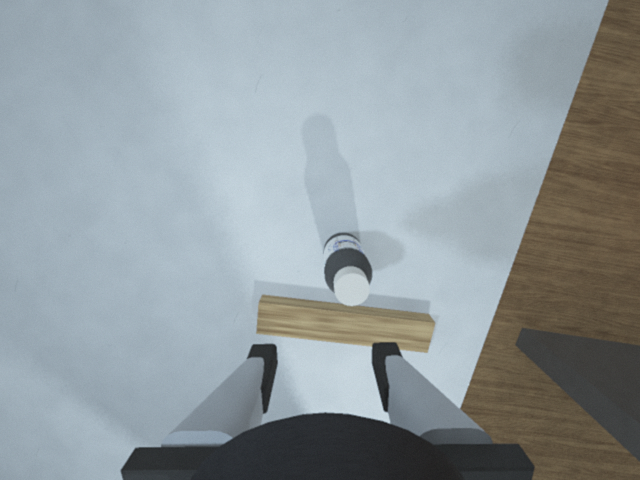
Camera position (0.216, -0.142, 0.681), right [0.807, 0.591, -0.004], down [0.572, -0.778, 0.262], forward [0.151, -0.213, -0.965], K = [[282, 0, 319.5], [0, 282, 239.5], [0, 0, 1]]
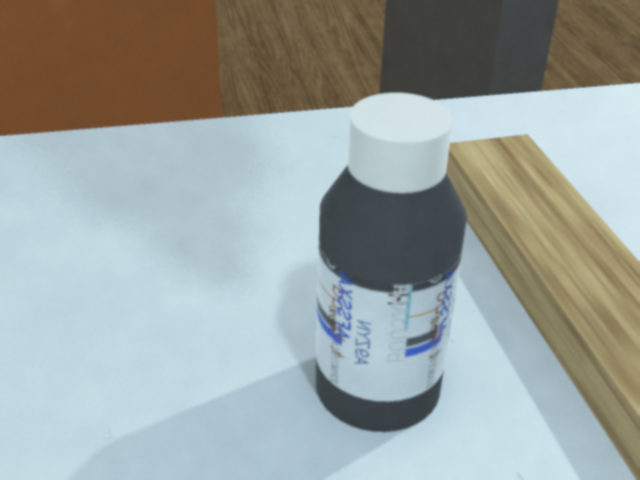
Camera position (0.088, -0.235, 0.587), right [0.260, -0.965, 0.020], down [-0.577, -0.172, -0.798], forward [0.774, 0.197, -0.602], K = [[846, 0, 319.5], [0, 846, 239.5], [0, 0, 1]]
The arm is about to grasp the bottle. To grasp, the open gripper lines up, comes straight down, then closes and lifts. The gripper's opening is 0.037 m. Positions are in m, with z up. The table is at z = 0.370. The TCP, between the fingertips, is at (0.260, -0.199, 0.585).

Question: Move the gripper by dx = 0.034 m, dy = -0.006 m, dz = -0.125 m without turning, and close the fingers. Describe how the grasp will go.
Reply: It's held firmly, and lifts cleanly.

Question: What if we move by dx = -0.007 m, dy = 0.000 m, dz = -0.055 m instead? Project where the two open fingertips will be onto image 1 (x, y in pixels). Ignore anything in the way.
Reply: (281, 286) and (345, 285)

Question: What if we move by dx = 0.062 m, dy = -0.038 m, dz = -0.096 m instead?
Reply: (334, 348) and (382, 347)

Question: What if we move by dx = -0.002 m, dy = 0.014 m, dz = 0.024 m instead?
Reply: (286, 372) and (410, 370)

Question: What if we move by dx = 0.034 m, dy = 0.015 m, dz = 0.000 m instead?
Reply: (369, 371) and (461, 370)
